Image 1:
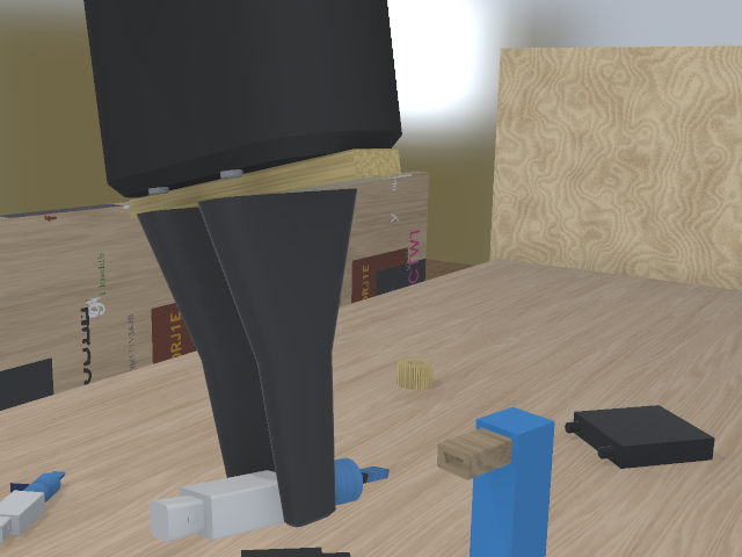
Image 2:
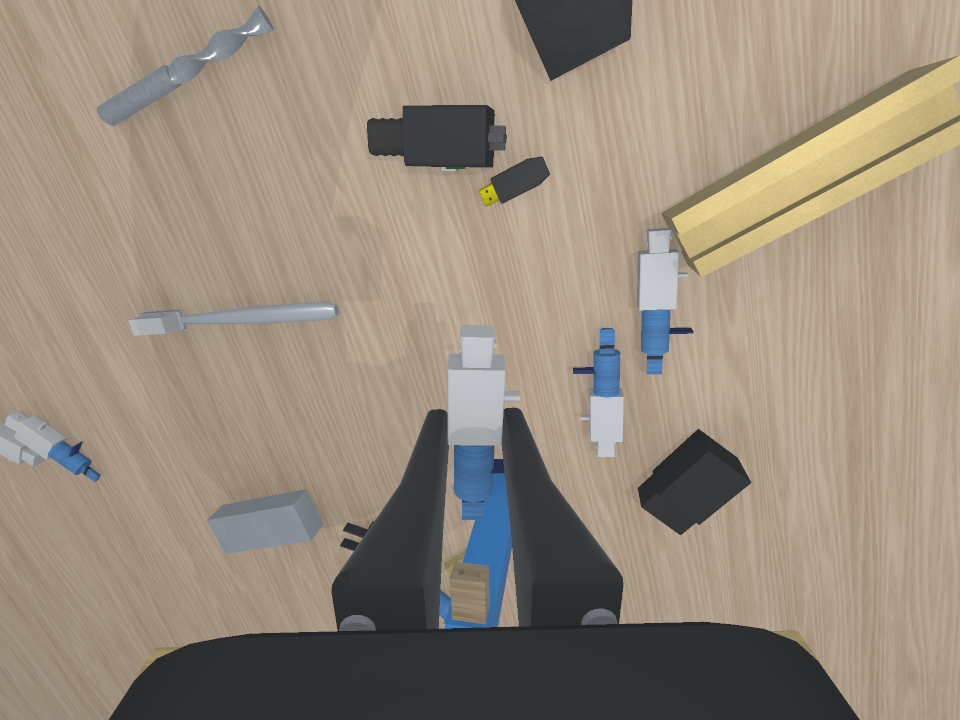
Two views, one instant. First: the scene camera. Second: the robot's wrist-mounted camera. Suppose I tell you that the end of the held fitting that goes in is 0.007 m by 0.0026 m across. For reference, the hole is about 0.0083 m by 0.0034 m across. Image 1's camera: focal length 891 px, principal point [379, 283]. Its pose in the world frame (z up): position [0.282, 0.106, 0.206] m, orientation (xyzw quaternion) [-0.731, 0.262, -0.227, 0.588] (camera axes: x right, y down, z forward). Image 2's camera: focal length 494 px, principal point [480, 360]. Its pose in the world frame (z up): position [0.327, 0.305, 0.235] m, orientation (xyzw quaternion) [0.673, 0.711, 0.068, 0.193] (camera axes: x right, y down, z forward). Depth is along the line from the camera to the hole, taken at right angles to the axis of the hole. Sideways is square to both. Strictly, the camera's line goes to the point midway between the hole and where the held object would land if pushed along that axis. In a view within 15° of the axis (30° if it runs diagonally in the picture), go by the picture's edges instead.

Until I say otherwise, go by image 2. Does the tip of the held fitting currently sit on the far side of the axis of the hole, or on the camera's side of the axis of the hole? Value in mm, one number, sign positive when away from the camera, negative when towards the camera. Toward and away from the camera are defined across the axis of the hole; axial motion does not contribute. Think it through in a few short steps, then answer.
Image 2: tip at [472, 517], hole at [469, 572]
Image 1: tip at [382, 472], hole at [453, 461]
Let g be the gap along the axis, d the offset away from image 2's camera, and s the offset to the right in image 2
s ≈ 1.4 mm
In image 2 it looks 16.6 mm out along the axis: 0.72 g + 0.7 d = 16.6
In image 1 it looks -3.9 mm across the axis (down is positive): 0.94 d - 0.34 s = -3.9
Solving: g = 26.6 mm, d = -3.6 mm
So: -3.6
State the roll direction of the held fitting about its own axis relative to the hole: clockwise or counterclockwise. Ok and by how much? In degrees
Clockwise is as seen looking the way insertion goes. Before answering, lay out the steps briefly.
Across its tip, its midline runs from [462, 517] to [482, 517]
Matched to the hole, that would run from [462, 515] to [482, 518]
So it's rolled about 12° counterclockwise
So: Counterclockwise, 12°
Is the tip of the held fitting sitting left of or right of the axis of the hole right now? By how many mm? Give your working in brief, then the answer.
Tip at [472, 517], hole at [469, 572]
Gap along the axis ≈ 26.8 mm
Pushed straight in, it lands at [473, 579]
Its miss has a component of 3.9 px right
Scale that way ≈ 2.82 px/mm
Offset = 3.9 / 2.82 = 1.4 mm
So: Right, 1.4 mm
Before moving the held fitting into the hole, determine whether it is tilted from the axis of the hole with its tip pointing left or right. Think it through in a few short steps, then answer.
Tip at [472, 517]
50 mm back along its center line: [475, 385]
If it were straight, that would be at [469, 378]
The difference has a component of 6.5 px right
At about 3.44 px/mm, that's 6.5 / 3.44 = 1.9 mm
Its back end leans asin(1.9 / 50) = 2° that way, so its tip points left
So: Left
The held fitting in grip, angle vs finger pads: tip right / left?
Left
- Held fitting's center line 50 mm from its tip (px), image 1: [223, 506]
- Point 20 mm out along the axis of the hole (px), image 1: [404, 479]
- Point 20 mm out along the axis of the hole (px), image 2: [468, 526]
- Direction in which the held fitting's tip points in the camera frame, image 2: [-0.03, 0.90, 0.44]
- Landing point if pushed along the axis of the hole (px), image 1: [448, 448]
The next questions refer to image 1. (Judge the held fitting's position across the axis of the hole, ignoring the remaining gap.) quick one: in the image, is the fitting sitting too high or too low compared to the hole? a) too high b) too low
a
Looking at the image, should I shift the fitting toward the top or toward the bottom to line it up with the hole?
Shift it toward the bottom of the image.
